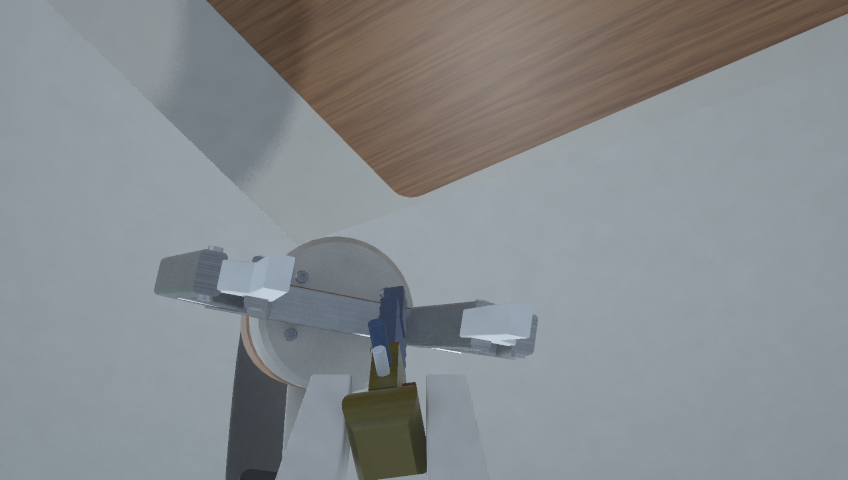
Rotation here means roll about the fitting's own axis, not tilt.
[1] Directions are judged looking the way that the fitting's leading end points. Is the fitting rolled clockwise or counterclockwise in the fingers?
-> counterclockwise
